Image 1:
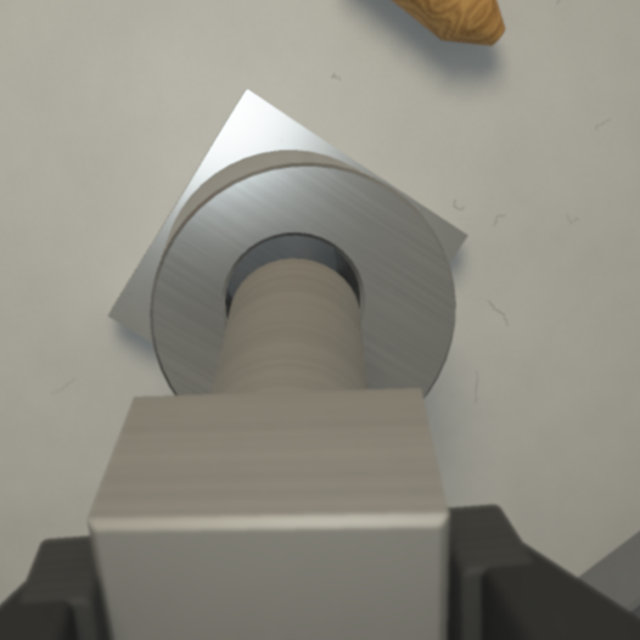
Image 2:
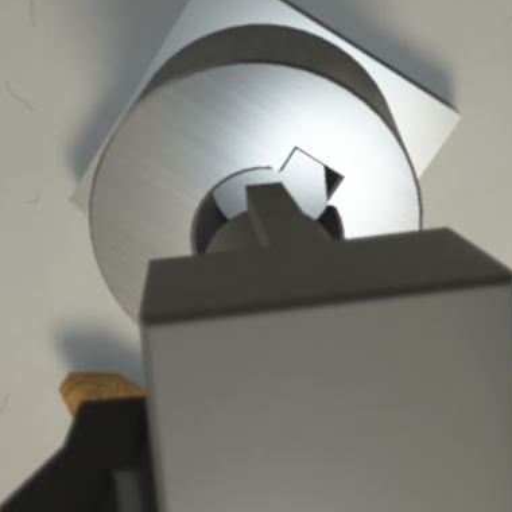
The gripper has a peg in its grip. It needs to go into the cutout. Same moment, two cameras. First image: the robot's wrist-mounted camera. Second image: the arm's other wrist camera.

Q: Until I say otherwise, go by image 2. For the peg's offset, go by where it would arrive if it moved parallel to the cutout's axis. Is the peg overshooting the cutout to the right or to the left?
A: right

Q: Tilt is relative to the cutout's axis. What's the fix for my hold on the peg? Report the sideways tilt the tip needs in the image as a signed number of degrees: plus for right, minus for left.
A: 6°

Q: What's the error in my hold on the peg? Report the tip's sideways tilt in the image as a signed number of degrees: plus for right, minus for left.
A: -6°

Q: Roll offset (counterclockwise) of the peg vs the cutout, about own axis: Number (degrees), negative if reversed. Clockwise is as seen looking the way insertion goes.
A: 37

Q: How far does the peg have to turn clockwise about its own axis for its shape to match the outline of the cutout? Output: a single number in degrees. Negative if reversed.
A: 37

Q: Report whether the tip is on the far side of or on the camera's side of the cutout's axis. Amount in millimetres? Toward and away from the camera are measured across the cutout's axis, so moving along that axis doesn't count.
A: Far side, 1 mm

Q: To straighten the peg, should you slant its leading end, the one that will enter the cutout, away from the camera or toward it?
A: toward

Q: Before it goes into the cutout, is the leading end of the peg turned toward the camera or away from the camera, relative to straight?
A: away

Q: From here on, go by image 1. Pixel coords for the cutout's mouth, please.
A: (293, 303)

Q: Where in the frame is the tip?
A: (294, 319)

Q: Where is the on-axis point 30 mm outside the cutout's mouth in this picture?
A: (305, 336)

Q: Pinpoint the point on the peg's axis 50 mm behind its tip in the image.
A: (287, 439)

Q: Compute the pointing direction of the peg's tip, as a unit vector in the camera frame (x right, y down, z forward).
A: [0.08, -0.41, 0.91]

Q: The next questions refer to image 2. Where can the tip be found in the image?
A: (271, 274)

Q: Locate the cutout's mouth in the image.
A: (267, 240)

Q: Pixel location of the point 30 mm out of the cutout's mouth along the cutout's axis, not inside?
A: (263, 295)

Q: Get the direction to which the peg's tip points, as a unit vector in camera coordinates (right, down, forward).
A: [-0.12, -0.09, 0.99]

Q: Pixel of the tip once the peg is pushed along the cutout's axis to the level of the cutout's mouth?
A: (273, 242)

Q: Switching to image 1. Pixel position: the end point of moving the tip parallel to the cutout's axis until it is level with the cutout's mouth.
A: (288, 301)

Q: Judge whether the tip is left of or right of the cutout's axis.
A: Left

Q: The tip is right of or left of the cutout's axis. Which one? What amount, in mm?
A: Left, 1 mm
